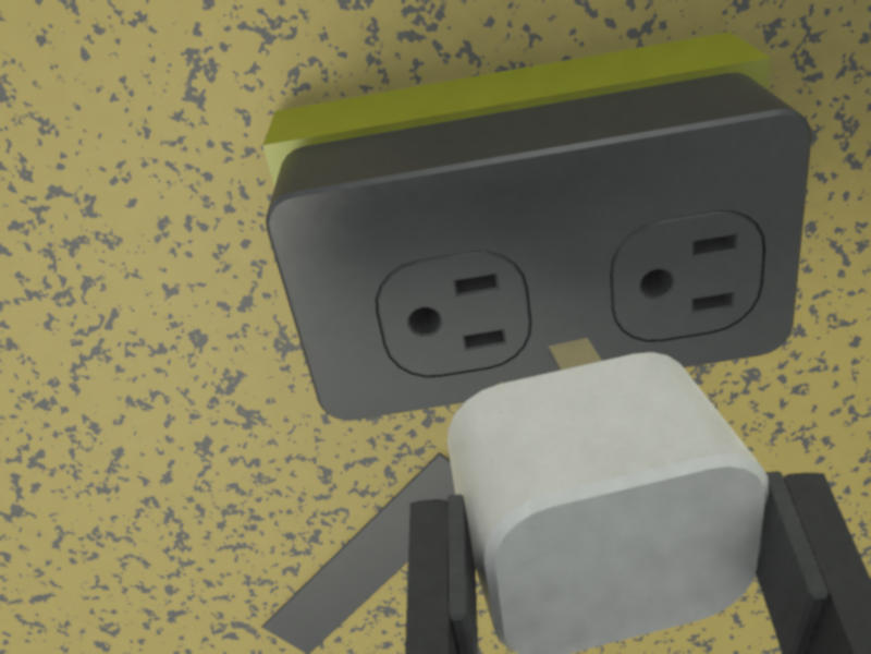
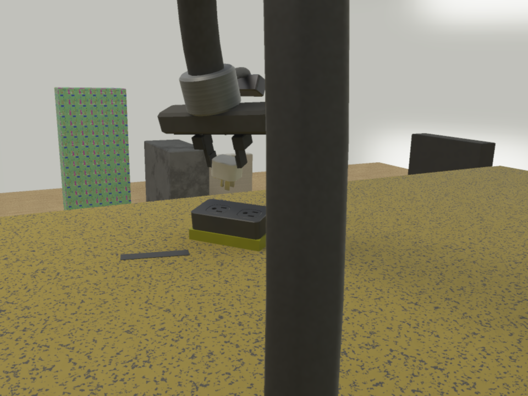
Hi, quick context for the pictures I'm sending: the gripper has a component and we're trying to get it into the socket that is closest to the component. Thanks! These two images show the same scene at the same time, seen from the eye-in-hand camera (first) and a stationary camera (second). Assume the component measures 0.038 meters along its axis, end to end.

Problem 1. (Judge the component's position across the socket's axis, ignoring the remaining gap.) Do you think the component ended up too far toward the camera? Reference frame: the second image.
Yes

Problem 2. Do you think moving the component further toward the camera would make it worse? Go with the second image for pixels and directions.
Yes

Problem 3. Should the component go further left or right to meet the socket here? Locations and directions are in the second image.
left

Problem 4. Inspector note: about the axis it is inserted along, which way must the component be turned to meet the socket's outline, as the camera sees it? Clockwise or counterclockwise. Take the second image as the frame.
counterclockwise

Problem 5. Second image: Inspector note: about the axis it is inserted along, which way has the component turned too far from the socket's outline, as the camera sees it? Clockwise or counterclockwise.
clockwise

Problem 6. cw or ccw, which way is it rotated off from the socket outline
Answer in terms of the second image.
cw

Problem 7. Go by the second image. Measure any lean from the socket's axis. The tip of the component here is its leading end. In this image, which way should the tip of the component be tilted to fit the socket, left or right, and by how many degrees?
Right, 6 degrees

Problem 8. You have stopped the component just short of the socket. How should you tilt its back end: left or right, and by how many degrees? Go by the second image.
Left, 6°

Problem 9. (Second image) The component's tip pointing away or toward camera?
away
